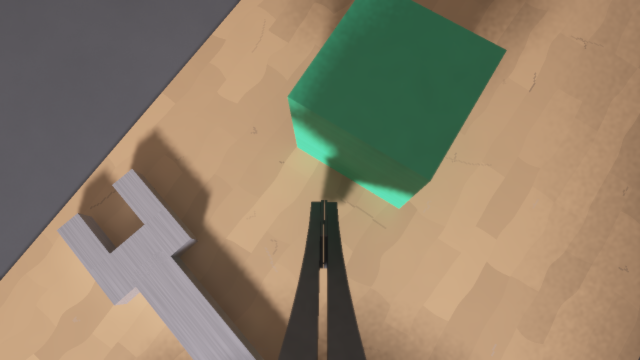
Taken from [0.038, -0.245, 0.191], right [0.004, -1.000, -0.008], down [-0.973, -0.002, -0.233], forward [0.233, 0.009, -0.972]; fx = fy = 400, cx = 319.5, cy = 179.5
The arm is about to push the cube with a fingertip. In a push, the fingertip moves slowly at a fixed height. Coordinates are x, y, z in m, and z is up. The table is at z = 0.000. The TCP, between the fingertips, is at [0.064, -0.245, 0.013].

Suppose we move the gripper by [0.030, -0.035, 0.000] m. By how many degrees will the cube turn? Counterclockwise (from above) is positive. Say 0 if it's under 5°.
27

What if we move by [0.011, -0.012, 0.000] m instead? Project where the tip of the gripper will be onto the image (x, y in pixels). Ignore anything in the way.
[350, 190]

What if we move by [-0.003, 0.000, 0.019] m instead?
[324, 215]

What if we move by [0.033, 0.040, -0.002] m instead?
[240, 147]

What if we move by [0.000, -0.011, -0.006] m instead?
[347, 217]

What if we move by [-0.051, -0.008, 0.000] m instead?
[343, 337]
